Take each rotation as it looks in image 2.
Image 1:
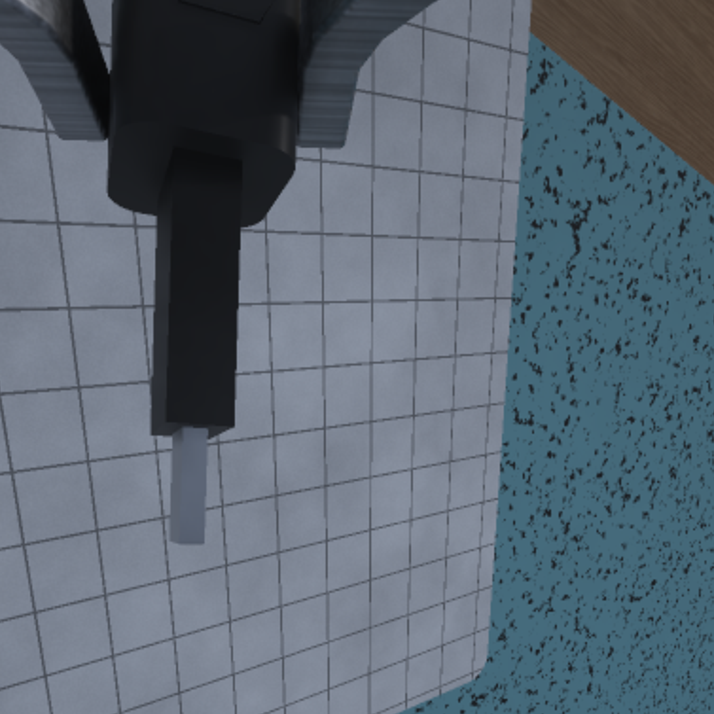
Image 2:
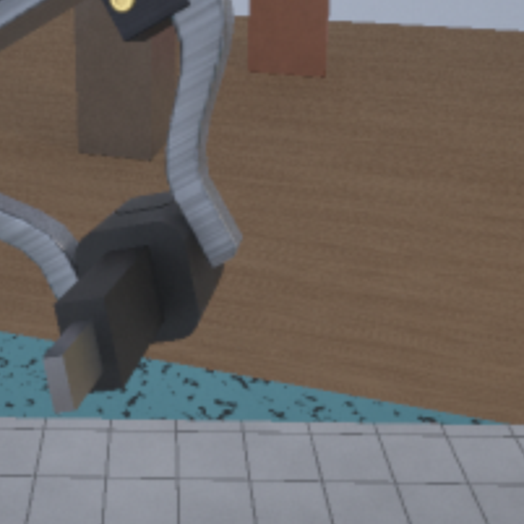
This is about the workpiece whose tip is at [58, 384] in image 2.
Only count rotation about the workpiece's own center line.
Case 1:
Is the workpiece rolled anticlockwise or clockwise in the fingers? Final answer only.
Clockwise
